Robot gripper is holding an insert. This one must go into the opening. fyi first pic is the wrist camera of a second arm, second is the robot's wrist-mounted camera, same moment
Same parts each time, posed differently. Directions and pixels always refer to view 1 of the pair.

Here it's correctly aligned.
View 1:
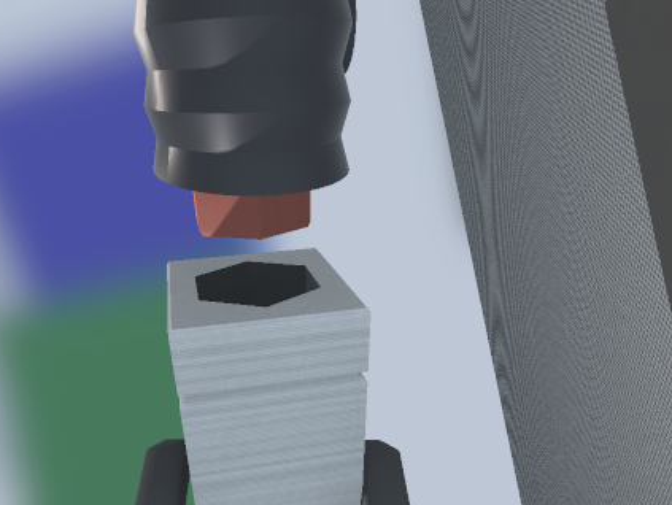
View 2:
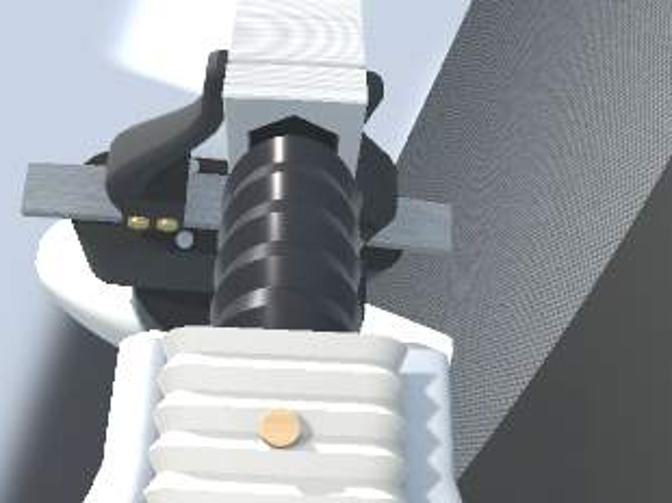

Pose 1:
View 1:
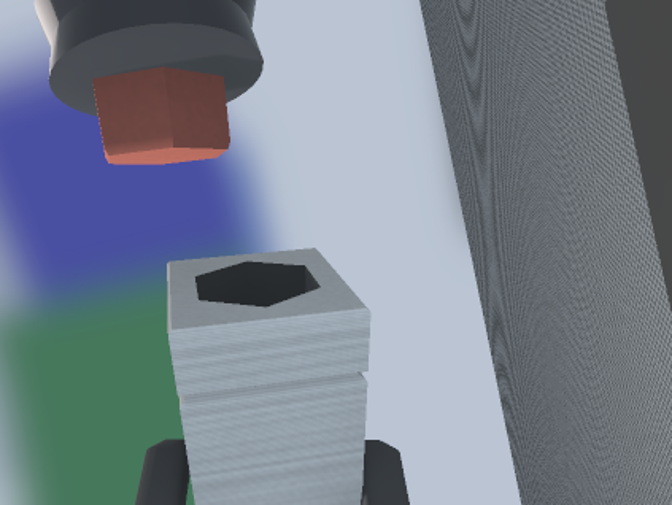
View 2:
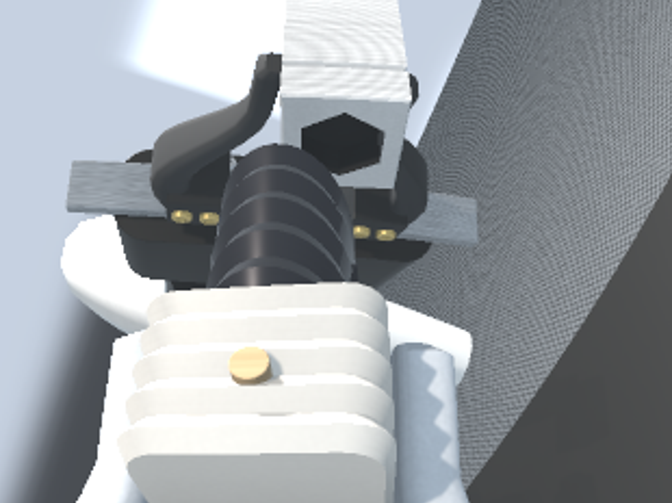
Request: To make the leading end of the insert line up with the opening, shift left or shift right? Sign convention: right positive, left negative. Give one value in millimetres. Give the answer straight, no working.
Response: 8.6

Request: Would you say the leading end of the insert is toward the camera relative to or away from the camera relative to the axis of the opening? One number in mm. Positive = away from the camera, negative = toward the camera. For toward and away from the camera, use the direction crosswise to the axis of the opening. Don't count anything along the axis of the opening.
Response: -1.0
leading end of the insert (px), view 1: [166, 156]

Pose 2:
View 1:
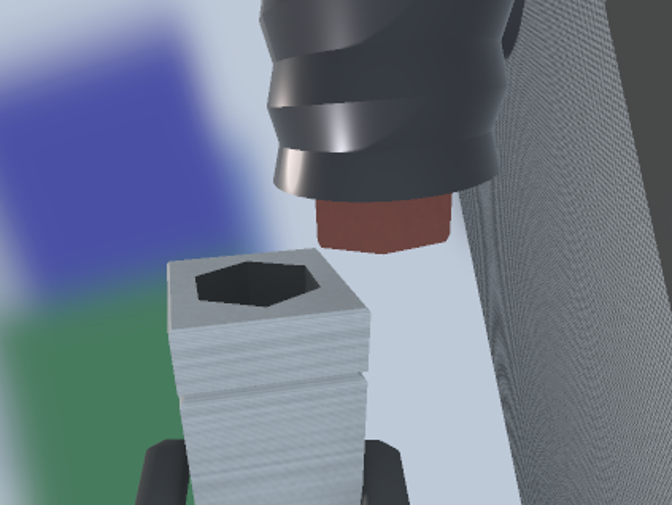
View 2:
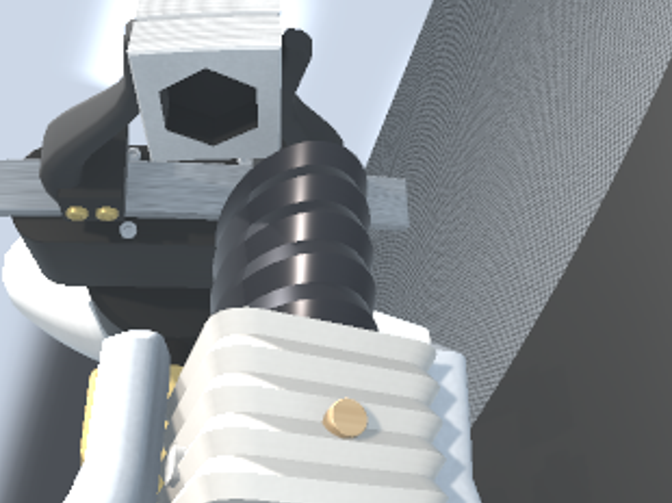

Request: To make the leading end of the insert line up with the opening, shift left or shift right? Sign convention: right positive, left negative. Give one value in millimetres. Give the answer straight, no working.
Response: -14.2

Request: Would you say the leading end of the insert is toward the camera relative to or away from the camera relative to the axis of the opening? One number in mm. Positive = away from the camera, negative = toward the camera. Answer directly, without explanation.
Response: -8.0
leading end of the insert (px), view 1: [381, 236]

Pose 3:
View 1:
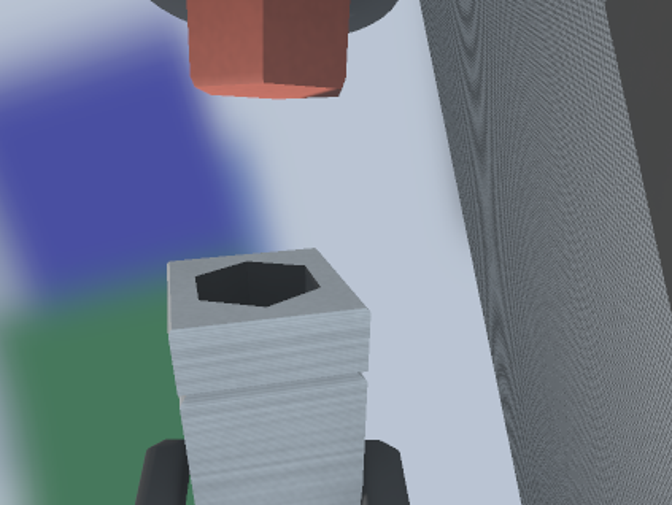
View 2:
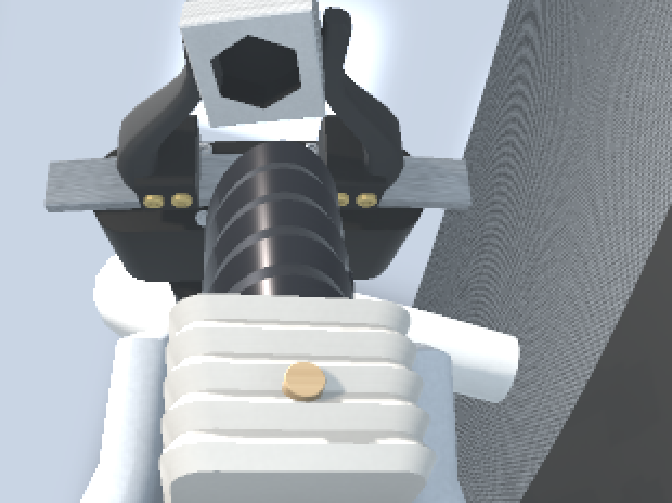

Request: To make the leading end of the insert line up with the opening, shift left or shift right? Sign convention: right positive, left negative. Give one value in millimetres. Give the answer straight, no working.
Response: -2.7

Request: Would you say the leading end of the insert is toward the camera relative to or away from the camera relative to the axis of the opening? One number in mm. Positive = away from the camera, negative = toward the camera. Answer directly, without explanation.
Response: -10.8
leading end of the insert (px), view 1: [271, 92]

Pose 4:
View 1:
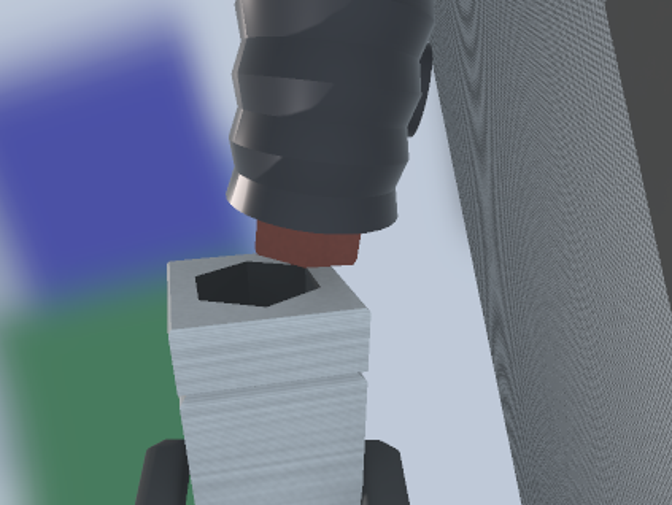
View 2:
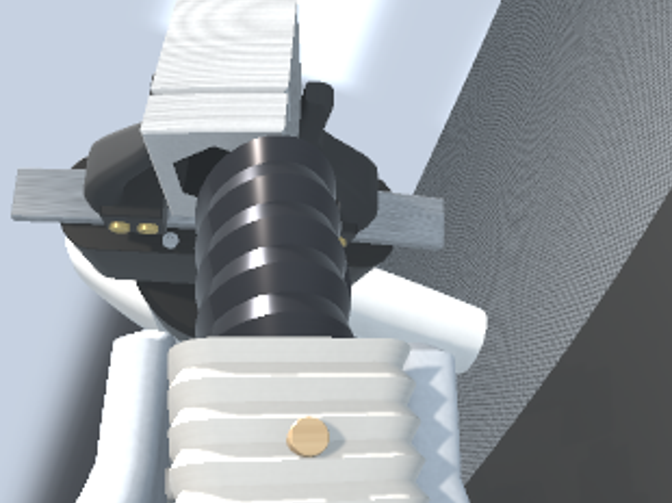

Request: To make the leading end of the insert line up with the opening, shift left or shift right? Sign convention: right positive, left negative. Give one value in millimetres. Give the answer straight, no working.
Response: -6.4

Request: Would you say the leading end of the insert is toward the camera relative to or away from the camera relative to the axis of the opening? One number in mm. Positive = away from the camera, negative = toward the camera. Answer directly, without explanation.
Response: 4.1
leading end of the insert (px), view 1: [305, 252]

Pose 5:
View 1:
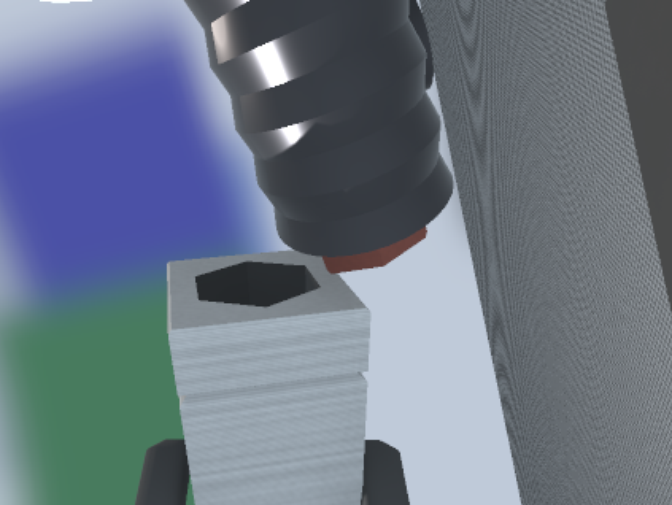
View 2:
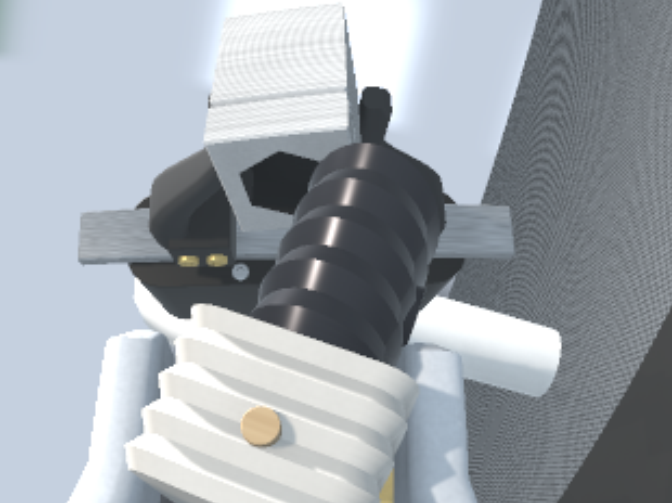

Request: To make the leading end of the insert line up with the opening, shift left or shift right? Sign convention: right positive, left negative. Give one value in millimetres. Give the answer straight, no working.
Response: -14.6

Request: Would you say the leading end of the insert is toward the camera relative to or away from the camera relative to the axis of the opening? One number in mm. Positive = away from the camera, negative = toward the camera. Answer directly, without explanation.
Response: 3.8
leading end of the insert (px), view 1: [372, 246]
